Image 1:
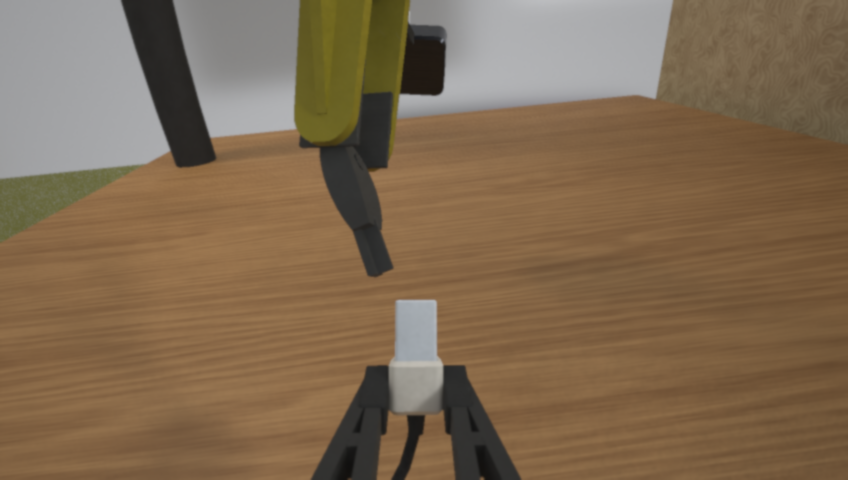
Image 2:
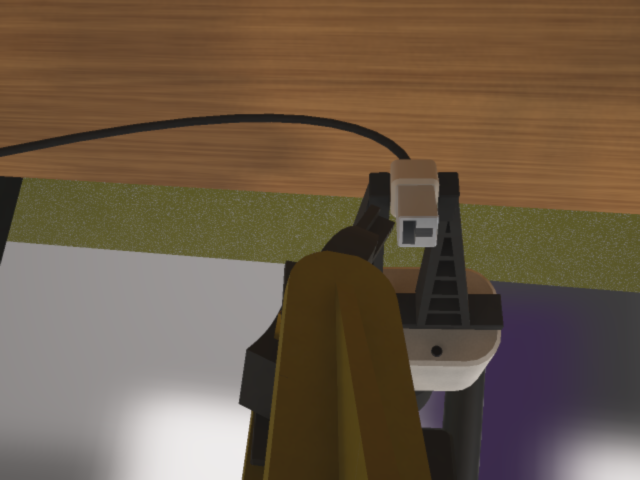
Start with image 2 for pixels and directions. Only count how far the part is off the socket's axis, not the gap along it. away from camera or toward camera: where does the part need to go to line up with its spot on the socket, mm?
away from camera, 10.9 mm

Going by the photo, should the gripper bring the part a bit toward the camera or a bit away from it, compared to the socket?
A bit away from the camera, 10.9 mm.

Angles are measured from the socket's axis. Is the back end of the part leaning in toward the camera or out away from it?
toward

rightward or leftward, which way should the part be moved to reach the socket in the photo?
rightward

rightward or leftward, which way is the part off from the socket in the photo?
leftward

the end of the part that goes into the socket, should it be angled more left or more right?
left

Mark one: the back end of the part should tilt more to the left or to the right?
right

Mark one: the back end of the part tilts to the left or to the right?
left

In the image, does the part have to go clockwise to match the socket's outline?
No.
